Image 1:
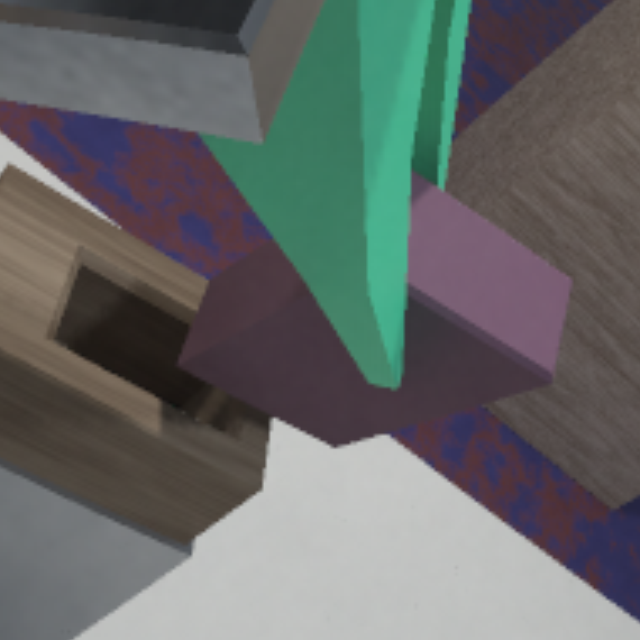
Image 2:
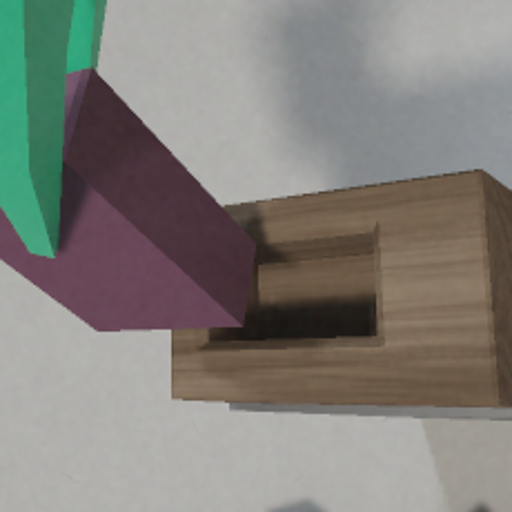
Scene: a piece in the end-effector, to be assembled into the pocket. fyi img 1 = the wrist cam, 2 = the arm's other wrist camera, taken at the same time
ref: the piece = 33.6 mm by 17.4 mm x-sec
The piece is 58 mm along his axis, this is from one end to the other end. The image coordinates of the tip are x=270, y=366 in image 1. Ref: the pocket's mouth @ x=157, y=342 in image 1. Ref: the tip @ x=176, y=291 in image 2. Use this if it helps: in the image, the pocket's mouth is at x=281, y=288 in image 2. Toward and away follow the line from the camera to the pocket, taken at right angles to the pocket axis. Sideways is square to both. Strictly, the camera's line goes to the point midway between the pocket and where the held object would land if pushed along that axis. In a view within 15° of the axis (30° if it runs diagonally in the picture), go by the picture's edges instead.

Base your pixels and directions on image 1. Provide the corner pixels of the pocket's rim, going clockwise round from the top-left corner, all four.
x=85, y=257, x=246, y=348, x=232, y=428, x=58, y=335
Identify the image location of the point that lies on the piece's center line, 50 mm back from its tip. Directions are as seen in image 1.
x=443, y=288
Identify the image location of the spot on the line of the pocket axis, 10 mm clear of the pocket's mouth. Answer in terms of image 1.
x=186, y=312
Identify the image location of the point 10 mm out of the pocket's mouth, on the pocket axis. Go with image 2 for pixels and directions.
x=256, y=282
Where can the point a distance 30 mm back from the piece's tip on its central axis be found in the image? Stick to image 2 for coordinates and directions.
x=92, y=217
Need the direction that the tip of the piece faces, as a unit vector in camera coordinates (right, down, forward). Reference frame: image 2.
[0.59, 0.50, 0.63]
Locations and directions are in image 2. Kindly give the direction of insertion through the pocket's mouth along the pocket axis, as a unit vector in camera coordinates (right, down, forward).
[0.65, 0.18, 0.74]
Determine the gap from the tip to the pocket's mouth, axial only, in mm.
8.2 mm
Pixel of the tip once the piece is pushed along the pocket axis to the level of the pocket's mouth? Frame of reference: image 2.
x=198, y=296
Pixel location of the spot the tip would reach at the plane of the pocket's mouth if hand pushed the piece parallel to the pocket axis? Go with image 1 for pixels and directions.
x=244, y=388
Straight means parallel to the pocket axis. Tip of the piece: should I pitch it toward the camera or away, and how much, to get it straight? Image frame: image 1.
Toward, 18°
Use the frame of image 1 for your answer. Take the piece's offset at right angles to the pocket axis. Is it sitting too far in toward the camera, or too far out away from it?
Too far out away from it
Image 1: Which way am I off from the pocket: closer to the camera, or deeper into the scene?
Deeper into the scene.
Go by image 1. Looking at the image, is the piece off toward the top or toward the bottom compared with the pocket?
It's off toward the bottom of the image.
